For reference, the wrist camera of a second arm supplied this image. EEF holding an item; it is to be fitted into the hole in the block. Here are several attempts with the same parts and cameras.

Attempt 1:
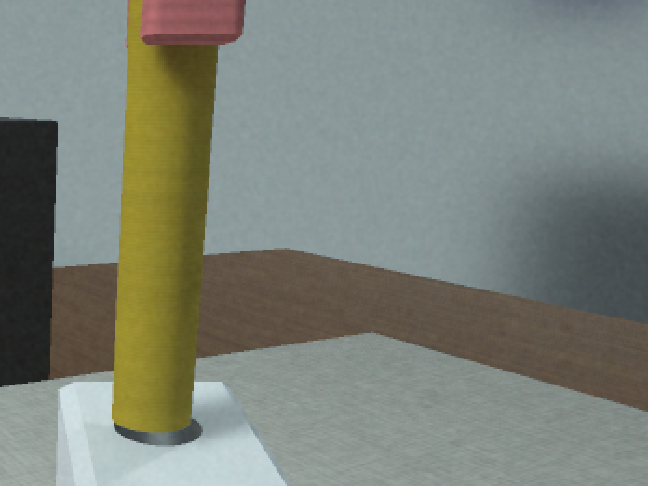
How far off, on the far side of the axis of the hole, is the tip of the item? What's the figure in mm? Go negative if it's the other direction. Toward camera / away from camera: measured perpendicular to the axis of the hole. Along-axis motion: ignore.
-1.6
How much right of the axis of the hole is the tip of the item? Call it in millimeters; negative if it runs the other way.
-0.7
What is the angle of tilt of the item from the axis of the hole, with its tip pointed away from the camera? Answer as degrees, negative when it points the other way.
-4.0

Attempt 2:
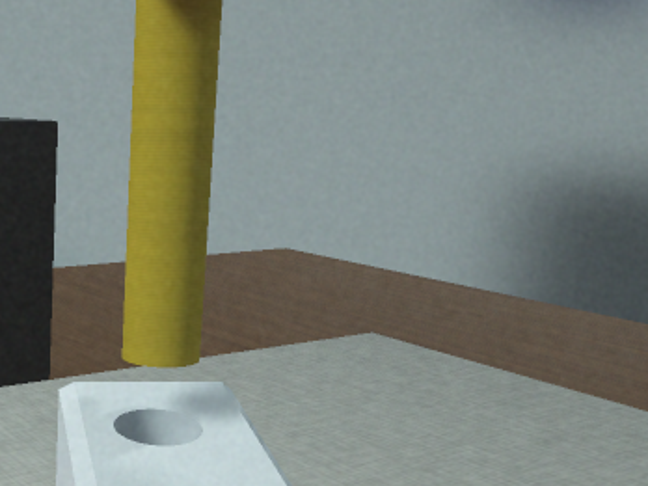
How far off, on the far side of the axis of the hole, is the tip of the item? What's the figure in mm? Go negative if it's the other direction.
3.0
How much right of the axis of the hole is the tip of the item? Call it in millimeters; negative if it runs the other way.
-0.2
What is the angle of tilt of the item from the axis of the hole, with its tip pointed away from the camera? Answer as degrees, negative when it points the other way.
-6.3

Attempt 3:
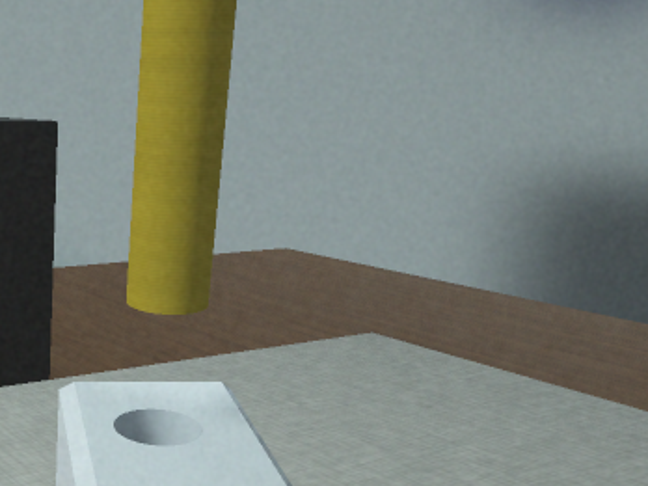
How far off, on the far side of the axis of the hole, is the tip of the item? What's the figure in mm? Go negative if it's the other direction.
0.1
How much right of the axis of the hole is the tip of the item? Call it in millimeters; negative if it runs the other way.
0.0
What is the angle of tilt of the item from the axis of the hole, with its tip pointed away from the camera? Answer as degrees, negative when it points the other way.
0.0

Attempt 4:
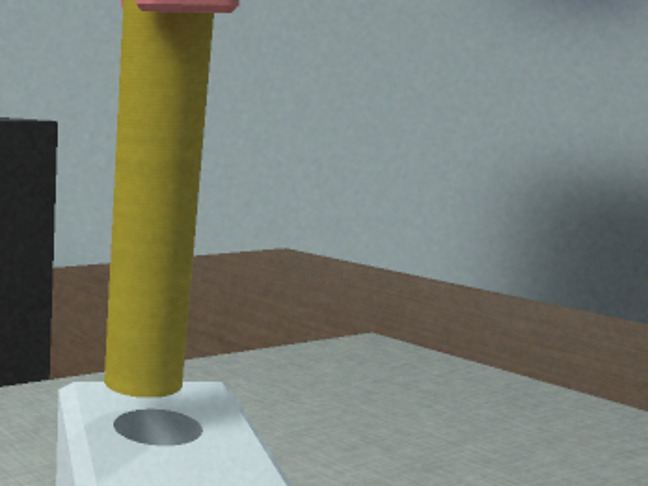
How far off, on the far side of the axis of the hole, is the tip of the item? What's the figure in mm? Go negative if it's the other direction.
1.0
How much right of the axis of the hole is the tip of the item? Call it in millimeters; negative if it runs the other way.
-1.8
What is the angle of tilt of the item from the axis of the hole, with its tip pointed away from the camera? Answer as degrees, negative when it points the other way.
0.0

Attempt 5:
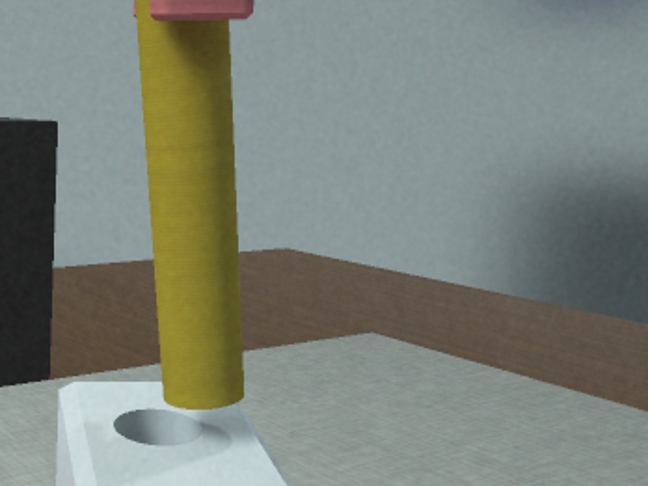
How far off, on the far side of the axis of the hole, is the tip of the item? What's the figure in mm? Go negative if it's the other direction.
-0.4
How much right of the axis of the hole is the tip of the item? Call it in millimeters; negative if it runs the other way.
4.2
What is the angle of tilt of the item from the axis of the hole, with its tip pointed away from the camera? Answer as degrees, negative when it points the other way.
-2.3

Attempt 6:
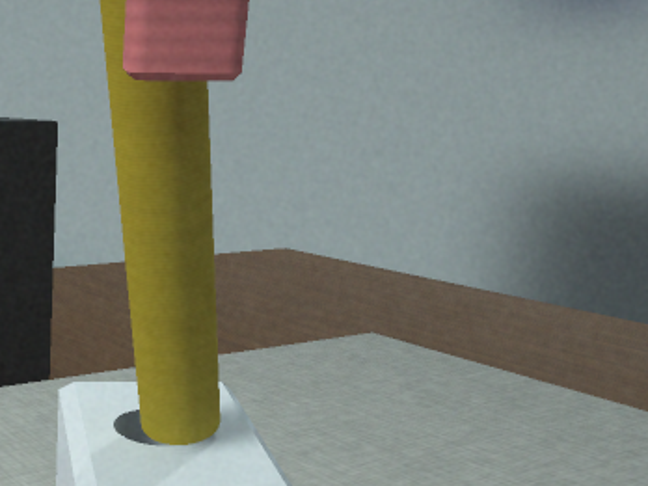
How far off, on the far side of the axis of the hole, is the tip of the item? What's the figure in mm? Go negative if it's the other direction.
-0.7
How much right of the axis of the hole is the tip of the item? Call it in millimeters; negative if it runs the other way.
2.2
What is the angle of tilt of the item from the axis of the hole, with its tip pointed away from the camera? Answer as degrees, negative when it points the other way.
13.1
